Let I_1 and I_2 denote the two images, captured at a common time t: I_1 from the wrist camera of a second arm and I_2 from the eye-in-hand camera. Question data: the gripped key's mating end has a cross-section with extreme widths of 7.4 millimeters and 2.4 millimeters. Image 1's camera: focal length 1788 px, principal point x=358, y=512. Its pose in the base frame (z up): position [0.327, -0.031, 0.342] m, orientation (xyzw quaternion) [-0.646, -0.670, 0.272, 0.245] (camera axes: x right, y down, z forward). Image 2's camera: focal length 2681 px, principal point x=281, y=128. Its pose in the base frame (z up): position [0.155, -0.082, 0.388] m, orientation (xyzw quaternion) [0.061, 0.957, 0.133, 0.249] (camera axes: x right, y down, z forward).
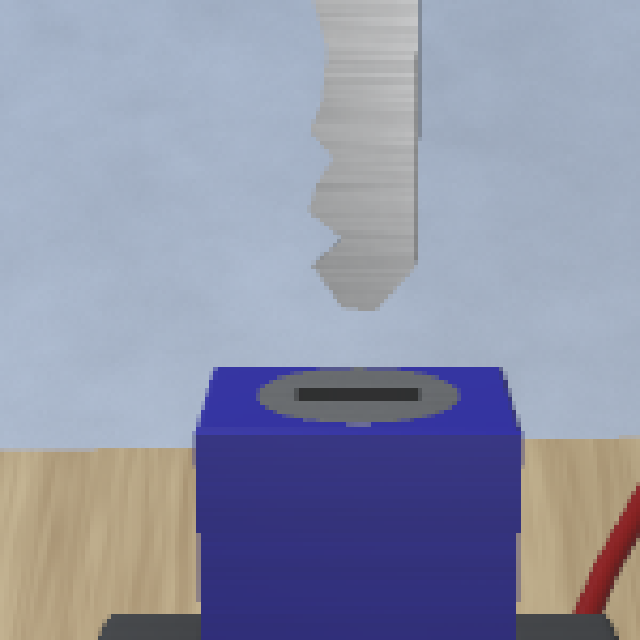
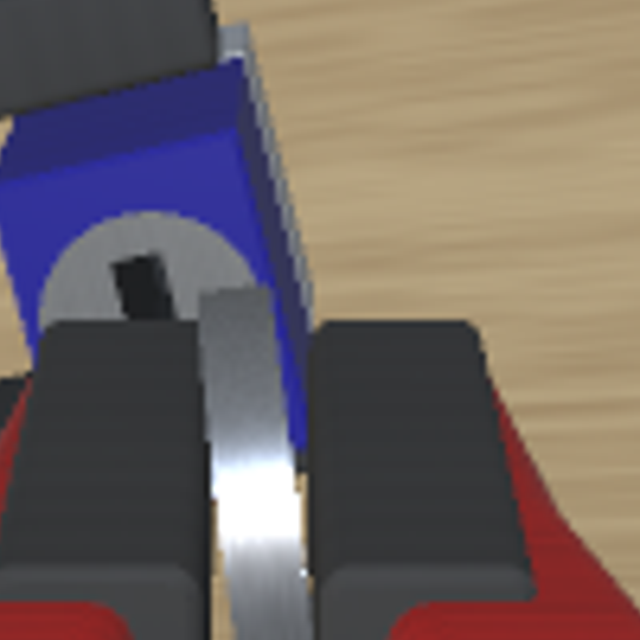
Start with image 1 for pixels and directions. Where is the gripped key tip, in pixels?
x=362, y=307

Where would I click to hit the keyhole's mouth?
x=358, y=394

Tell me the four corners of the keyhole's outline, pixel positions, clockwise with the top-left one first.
x=297, y=388, x=419, y=388, x=420, y=401, x=296, y=401

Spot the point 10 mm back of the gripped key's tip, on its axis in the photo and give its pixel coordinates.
x=362, y=158

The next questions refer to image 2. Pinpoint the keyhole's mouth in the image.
x=151, y=320

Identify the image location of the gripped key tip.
x=246, y=325

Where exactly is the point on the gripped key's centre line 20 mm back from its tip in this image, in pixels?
x=256, y=441

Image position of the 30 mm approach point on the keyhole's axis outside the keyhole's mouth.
x=119, y=505

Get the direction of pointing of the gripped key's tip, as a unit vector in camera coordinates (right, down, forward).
[-0.04, -0.22, 0.97]

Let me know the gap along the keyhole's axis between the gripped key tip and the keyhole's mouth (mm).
4.5

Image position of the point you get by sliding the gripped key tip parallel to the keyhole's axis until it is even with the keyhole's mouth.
x=247, y=302

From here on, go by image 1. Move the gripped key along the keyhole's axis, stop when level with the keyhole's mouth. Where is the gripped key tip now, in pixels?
x=362, y=371

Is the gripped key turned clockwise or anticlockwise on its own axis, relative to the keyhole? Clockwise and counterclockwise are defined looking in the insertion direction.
clockwise

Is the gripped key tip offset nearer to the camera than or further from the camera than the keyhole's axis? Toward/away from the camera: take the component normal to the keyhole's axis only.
further

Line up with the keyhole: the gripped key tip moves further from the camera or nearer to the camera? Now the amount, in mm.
5.8 mm nearer

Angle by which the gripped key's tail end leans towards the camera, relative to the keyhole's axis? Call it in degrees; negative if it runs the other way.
-2.5
